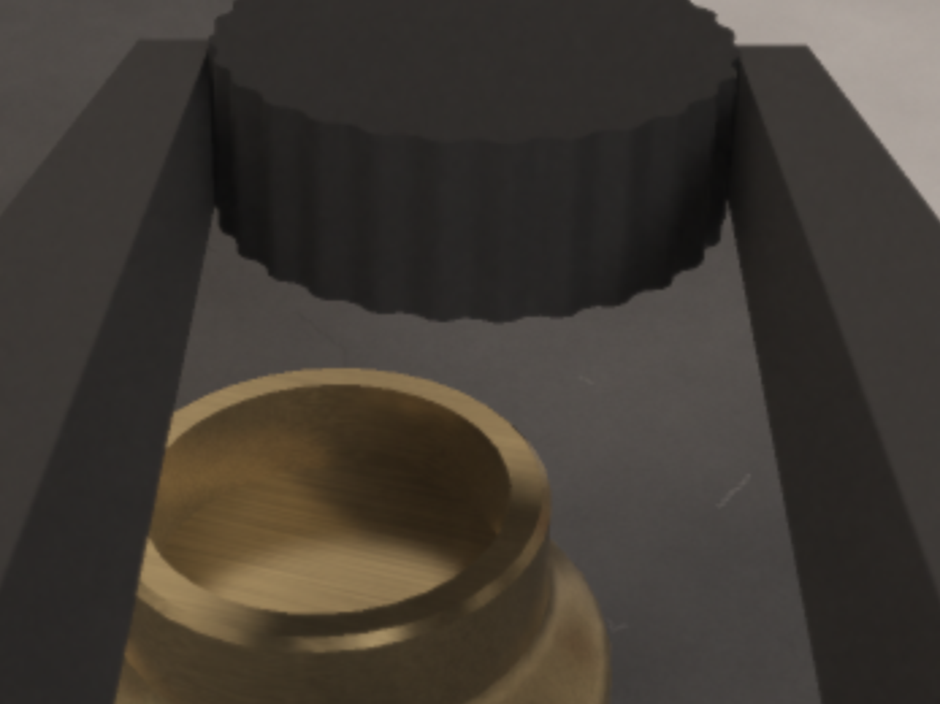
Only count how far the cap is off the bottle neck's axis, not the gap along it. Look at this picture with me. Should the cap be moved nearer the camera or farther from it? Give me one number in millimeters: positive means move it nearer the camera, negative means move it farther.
+11.4 mm
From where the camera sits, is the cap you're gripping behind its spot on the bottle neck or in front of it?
Behind
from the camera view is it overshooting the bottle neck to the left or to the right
to the right
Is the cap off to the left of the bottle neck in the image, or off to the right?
It's off to the right.
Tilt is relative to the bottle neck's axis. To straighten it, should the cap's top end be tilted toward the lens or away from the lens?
Toward the lens, 3 degrees.
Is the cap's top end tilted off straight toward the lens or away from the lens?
Away from the lens, 3 degrees.
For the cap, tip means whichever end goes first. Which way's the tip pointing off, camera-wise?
Toward the camera.
